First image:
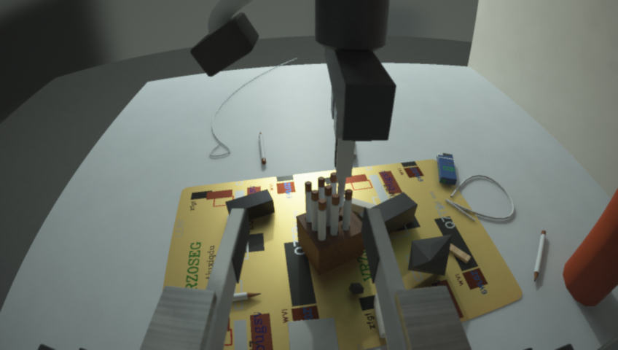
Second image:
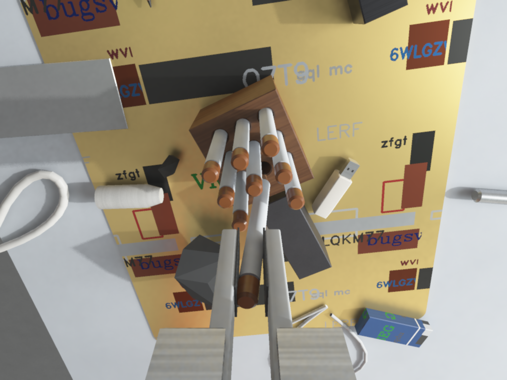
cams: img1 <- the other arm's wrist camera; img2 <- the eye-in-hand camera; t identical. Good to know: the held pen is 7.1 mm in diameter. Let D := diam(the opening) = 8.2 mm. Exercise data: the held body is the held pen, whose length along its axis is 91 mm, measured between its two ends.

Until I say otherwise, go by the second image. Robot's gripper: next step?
Swing the held pen's back end 5.5 deg right, pivoting on its leading end. Then guide it straight in.
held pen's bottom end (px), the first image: [338, 213]
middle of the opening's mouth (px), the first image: [338, 218]
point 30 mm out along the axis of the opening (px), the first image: [340, 197]
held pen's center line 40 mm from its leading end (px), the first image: [341, 186]
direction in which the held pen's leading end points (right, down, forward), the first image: [0.02, 0.71, 0.70]
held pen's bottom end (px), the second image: [264, 173]
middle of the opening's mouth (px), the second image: [263, 168]
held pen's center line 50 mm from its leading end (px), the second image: [257, 225]
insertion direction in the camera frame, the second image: [-0.01, -0.46, 0.89]
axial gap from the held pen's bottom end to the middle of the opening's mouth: 7 mm
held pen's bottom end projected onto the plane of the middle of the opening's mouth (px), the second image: [264, 168]
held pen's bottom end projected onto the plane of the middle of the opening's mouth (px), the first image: [338, 217]
